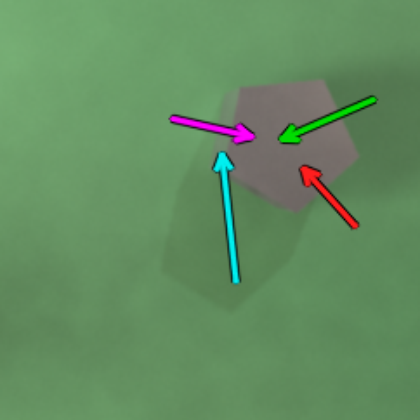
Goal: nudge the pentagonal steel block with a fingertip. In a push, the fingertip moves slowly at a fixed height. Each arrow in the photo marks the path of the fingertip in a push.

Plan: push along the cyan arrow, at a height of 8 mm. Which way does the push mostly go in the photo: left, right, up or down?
up

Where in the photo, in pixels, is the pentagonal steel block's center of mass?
(278, 141)

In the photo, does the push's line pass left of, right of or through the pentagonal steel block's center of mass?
Left of it

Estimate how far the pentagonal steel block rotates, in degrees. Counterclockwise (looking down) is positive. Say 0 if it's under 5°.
-34
